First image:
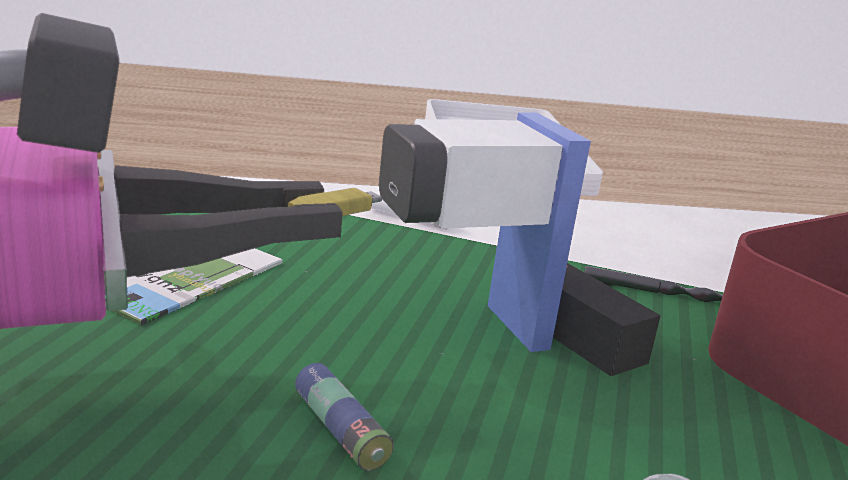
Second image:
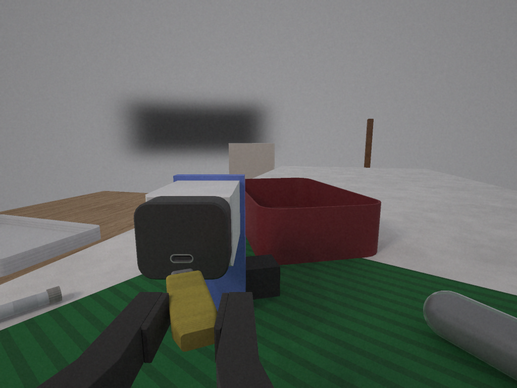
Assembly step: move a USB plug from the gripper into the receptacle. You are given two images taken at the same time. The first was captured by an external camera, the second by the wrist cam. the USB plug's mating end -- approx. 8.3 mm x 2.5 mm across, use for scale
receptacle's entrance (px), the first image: (393, 188)
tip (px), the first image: (376, 196)
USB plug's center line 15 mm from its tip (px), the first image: (347, 201)
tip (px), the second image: (182, 272)
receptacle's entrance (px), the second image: (181, 258)
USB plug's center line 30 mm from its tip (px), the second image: (193, 316)
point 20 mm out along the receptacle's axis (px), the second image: (165, 282)
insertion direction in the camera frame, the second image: [0.00, -0.18, 0.98]
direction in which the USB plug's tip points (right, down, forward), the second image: [-0.37, -0.15, 0.92]
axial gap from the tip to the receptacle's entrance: 8.1 mm
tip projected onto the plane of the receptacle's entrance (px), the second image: (187, 263)
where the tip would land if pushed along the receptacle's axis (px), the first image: (394, 195)

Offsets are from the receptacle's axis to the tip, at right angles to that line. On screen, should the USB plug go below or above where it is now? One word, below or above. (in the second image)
above

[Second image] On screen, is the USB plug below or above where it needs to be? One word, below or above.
below

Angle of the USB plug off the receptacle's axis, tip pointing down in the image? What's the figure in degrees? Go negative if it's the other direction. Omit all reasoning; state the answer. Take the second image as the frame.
0.5

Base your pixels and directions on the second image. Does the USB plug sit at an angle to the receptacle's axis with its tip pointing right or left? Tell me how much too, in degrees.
left, 21.6°

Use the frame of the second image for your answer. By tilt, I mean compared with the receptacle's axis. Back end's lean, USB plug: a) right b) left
a
